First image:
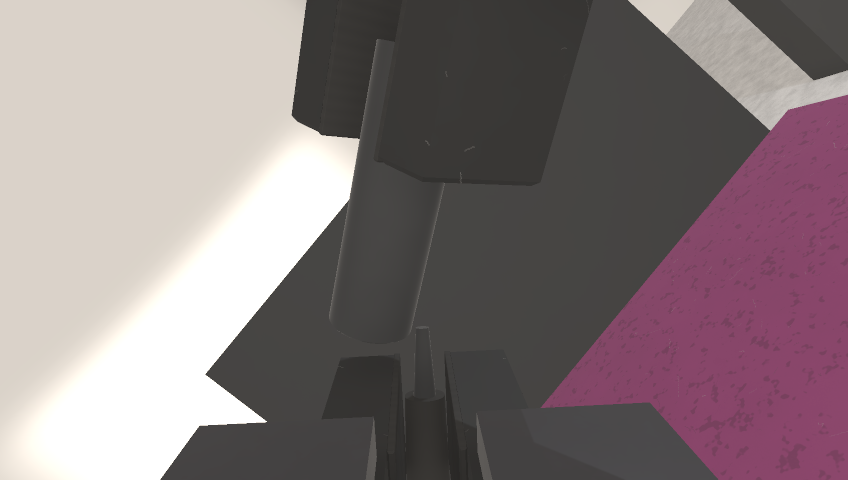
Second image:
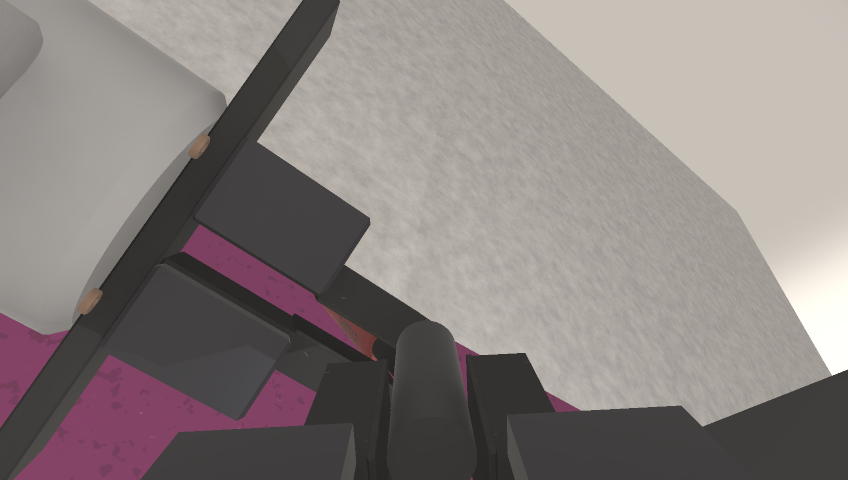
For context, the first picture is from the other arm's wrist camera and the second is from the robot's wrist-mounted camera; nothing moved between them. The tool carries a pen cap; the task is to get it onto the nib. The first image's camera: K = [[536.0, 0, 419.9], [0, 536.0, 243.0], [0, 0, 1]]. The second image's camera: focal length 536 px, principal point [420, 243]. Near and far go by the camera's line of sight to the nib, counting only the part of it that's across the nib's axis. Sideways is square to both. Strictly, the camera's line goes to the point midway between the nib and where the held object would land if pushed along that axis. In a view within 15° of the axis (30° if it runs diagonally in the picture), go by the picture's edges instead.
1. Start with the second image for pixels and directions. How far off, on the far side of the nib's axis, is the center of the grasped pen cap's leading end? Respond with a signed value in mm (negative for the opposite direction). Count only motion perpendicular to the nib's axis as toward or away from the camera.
-8.2

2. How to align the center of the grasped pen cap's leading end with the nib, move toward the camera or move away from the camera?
away

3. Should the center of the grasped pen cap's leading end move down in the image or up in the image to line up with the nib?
down

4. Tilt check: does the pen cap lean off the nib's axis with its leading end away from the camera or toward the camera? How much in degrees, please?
14° away

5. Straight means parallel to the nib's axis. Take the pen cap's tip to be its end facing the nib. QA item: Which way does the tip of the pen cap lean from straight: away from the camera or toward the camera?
The tip leans 14° away from the camera.
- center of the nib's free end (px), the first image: [422, 327]
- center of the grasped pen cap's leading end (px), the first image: [370, 323]
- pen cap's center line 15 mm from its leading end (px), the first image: [389, 229]
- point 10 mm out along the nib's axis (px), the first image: [419, 266]
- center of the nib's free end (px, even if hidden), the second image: [426, 389]
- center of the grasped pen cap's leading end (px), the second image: [426, 348]
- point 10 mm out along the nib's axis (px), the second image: [445, 409]
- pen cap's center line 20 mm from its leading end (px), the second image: [428, 392]
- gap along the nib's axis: 2.3 mm
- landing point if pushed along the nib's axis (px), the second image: [421, 344]
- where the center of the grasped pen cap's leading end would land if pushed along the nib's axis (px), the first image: [370, 338]

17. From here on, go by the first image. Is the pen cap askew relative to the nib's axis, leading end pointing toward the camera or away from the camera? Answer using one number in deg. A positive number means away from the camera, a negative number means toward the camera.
17

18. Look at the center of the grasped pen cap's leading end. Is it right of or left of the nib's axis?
left

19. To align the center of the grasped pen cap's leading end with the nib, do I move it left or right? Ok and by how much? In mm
8.0 mm right
